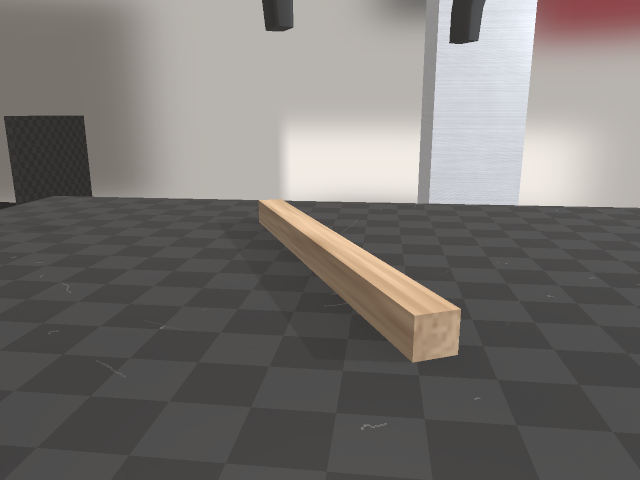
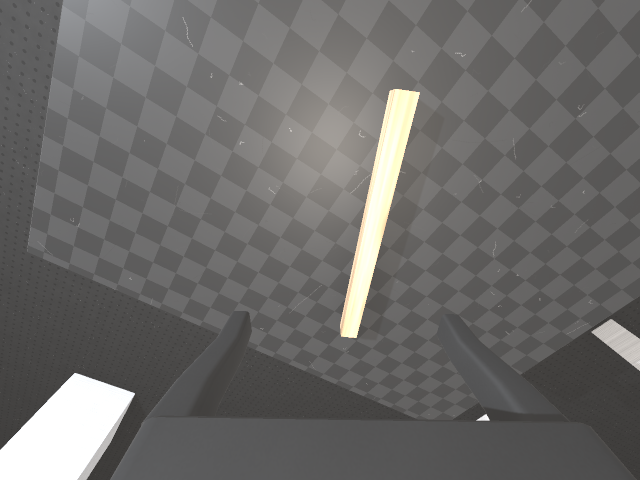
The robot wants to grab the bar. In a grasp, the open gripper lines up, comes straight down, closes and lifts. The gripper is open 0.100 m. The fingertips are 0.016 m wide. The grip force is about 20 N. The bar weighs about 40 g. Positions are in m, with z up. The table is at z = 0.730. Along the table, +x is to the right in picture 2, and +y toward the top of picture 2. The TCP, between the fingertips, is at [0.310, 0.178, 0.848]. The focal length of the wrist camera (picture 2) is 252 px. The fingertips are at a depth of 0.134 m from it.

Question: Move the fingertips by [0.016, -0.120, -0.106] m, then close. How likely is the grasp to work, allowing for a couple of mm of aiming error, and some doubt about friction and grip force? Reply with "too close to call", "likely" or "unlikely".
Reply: likely

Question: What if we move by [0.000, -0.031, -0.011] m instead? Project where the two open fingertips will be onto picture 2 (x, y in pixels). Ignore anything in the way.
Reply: [261, 346] and [421, 348]

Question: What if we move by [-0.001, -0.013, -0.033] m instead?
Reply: [263, 301] and [412, 303]

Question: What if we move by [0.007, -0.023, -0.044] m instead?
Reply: [279, 302] and [416, 304]

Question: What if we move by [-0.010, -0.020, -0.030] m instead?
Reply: [251, 312] and [399, 314]

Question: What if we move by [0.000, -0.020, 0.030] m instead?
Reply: [239, 403] and [457, 406]

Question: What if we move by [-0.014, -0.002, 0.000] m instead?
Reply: [224, 326] and [411, 329]

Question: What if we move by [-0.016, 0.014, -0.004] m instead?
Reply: [219, 296] and [410, 299]

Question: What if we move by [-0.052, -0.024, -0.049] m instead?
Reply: [202, 298] and [335, 300]
